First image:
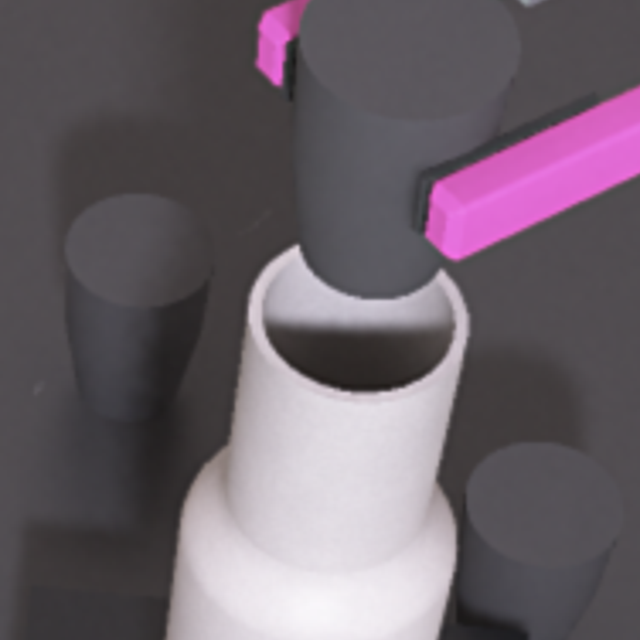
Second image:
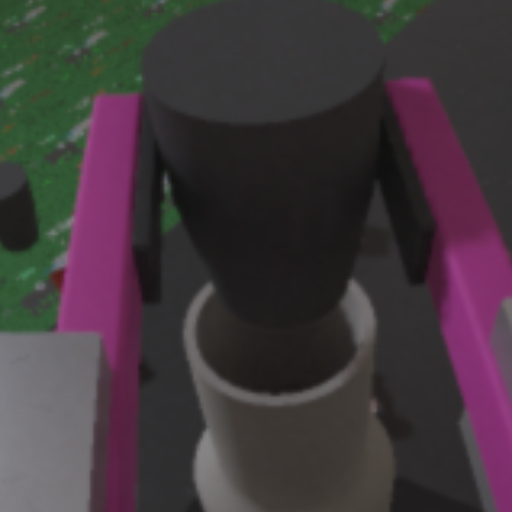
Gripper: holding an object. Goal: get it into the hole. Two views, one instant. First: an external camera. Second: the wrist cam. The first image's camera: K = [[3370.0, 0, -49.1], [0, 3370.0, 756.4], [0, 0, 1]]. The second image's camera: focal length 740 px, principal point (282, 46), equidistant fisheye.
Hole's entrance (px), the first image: (358, 317)
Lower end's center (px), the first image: (371, 244)
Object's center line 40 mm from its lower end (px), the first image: (408, 43)
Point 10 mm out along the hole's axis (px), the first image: (366, 272)
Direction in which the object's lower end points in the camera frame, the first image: [-0.02, 0.55, 0.84]
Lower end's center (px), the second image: (281, 275)
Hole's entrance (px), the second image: (279, 325)
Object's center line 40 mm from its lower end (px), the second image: (262, 55)
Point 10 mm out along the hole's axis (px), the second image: (275, 287)
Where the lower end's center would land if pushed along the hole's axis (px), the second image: (286, 329)
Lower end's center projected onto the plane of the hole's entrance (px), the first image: (360, 309)
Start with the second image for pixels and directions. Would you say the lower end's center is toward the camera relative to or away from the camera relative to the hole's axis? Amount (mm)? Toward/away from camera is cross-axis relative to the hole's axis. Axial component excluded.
Toward, 1.2 mm
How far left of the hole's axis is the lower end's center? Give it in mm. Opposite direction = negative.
-1.2
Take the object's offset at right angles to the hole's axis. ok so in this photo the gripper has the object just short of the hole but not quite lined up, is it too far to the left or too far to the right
too far to the right
